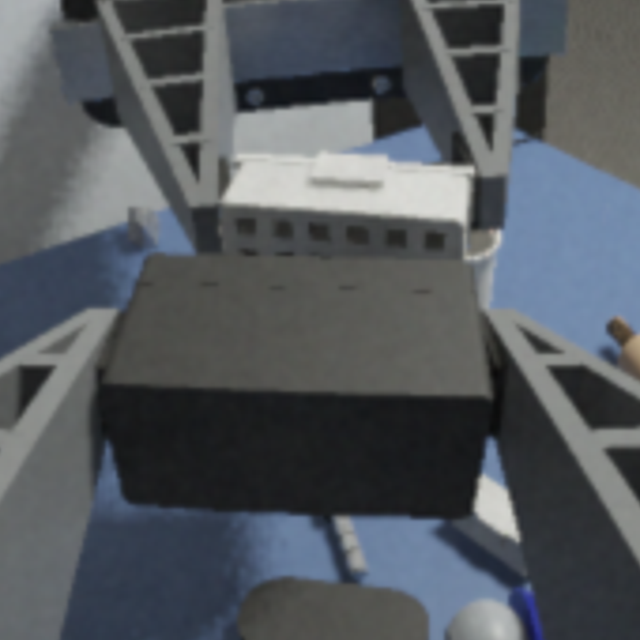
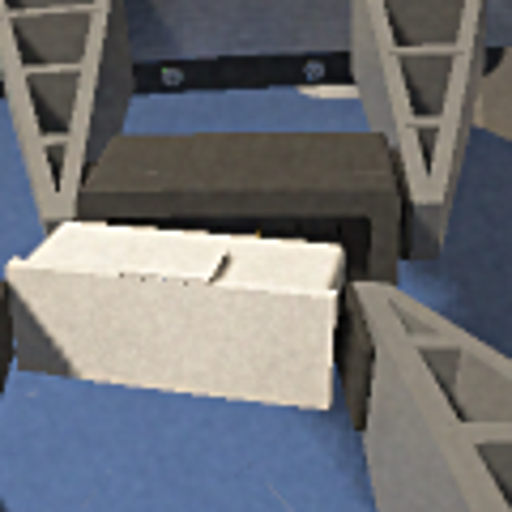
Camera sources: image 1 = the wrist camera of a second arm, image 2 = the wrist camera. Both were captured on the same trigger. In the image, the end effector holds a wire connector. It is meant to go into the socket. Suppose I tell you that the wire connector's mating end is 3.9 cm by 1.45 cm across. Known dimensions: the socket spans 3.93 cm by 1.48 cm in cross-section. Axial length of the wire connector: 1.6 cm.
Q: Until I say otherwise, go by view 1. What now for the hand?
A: Tilt the wire connector's back end 8° to the left, pivoting on its leading end. Move the wire connector 4.0 mm to the left and 3.7 mm away from the viewer. Then slide it straight in.
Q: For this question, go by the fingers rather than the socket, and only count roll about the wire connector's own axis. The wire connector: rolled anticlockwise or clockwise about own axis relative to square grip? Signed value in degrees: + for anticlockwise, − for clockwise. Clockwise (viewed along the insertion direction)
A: +2
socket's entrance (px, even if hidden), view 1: (307, 320)
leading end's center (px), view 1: (339, 249)
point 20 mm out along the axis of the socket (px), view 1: (315, 245)
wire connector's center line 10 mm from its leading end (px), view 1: (349, 216)
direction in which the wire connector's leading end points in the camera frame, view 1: [-0.21, 0.57, -0.79]
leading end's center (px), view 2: (198, 281)
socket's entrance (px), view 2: (237, 262)
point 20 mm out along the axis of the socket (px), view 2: (226, 327)
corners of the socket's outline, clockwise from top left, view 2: (102, 217), (372, 215), (370, 307), (111, 306)
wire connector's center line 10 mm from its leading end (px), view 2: (178, 315)
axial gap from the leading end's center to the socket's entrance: 13.8 mm
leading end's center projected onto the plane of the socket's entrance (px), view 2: (208, 241)
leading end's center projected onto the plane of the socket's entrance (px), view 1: (336, 302)
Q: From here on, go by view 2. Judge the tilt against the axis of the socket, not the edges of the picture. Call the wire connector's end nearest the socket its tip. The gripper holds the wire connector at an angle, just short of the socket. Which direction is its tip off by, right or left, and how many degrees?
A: Right, 8 degrees
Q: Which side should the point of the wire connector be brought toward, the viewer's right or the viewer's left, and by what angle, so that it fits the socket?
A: The viewer's left, 8°
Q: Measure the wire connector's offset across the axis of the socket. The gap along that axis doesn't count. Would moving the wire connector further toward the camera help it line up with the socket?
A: No
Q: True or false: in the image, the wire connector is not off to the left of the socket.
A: False
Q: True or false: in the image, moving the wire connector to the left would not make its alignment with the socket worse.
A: False
